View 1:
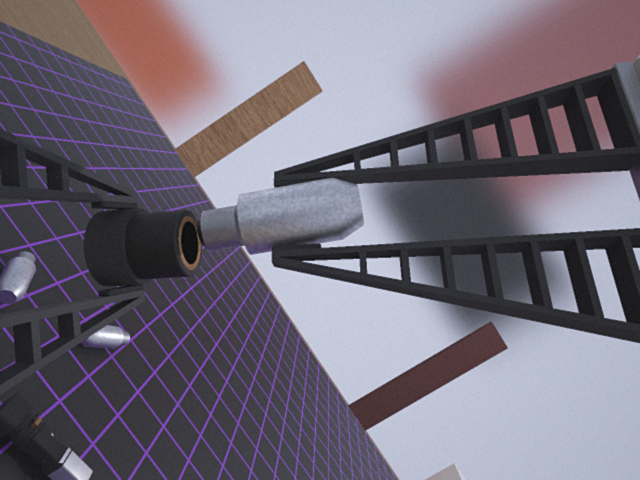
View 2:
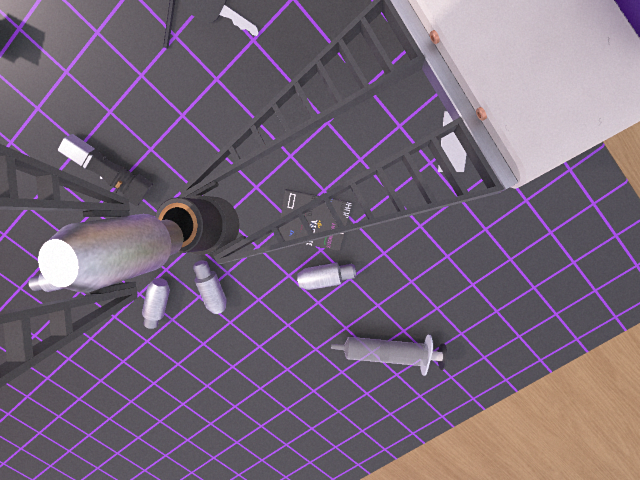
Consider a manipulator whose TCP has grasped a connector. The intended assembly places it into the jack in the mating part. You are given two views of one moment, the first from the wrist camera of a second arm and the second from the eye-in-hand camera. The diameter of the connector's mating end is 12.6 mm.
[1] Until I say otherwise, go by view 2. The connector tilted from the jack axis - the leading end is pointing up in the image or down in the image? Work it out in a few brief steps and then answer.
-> Leading end at [170, 236]
30 mm back along its center line: [111, 250]
If it were straight, that would be at [110, 239]
The difference has a component of 10.9 px down in the image
At about 3.41 px/mm, that's 10.9 / 3.41 = 3.2 mm
Its rear end leans asin(3.2 / 30) = 6° that way, so its leading end points up in the image
=> Up

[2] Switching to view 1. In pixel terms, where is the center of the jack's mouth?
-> [190, 242]

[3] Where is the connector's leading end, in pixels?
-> [202, 232]

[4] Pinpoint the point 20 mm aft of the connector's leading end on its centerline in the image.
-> [265, 221]

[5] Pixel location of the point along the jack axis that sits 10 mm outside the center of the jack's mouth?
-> [222, 240]

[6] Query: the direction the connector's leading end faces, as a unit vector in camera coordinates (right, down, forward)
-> [-0.98, 0.16, 0.07]

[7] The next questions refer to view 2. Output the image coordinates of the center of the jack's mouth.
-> [177, 225]

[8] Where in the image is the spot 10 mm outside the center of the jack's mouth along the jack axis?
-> [160, 225]

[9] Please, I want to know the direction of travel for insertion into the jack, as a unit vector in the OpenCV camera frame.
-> [0.27, -0.04, 0.96]

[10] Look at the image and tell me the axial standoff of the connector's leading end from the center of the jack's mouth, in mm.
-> 3.0

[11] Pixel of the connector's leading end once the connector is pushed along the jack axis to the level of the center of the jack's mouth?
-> [175, 236]

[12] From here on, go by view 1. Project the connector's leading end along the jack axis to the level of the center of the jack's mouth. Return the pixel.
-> [192, 232]
